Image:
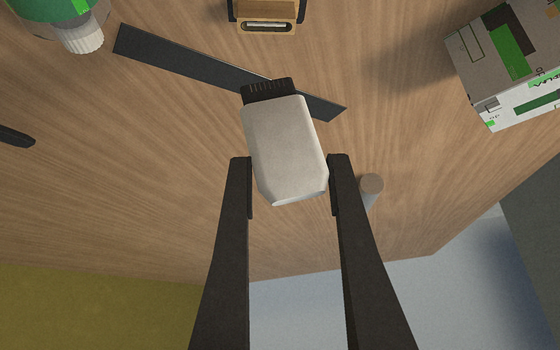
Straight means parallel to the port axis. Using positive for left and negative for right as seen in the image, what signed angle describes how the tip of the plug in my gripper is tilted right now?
12°

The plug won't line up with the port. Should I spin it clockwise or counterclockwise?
Spin it 3° clockwise.

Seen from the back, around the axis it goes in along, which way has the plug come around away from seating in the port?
Counterclockwise

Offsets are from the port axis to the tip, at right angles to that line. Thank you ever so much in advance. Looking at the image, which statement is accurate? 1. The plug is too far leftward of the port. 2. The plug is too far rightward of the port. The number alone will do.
1
